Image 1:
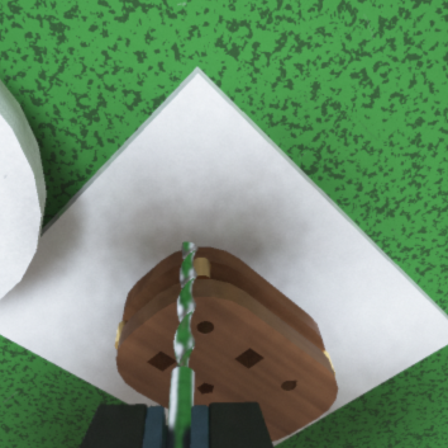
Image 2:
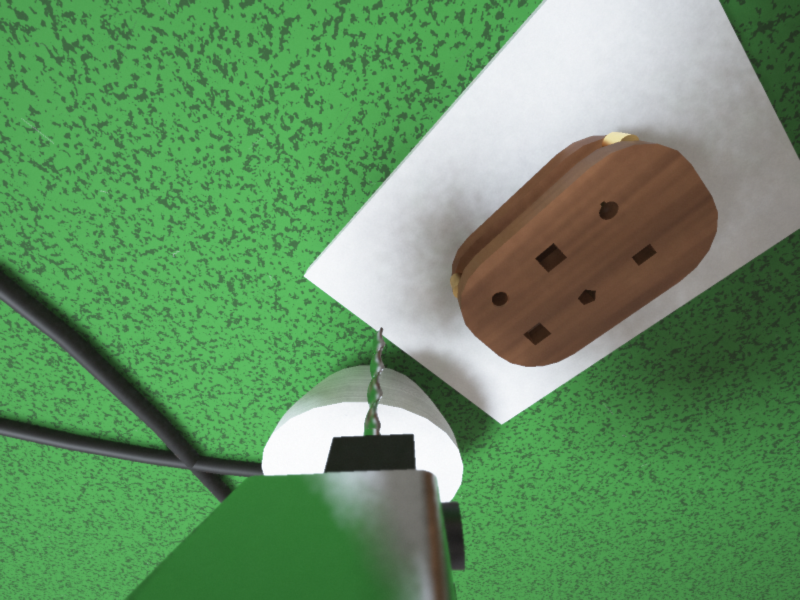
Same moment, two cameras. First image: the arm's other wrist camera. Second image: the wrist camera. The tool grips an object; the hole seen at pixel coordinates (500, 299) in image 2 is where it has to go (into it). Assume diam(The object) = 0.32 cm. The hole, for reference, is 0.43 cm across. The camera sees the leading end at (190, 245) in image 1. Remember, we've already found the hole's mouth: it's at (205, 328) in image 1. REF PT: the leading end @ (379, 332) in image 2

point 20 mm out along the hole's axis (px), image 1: (208, 397)
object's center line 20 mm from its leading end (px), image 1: (186, 318)
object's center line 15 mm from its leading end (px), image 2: (376, 373)
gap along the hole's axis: 8.9 mm
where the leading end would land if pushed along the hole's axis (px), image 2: (381, 313)
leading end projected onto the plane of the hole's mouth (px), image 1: (189, 220)
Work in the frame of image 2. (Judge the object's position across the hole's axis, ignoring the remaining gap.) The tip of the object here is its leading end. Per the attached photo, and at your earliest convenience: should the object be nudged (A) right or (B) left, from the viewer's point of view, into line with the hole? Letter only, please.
A
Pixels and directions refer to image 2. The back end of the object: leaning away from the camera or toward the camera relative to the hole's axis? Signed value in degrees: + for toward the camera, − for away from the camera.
-2
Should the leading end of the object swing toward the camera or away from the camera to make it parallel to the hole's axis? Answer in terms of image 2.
away
